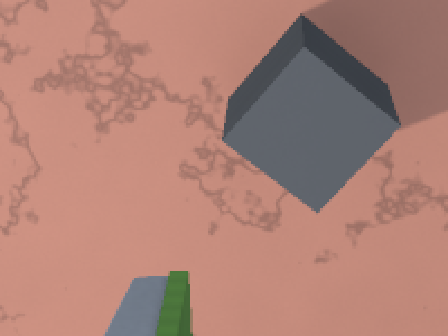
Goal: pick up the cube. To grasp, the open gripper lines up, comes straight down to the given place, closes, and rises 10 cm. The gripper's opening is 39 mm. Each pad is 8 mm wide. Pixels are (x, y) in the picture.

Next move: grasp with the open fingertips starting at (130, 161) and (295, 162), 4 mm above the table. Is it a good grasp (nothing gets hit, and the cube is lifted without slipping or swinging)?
No
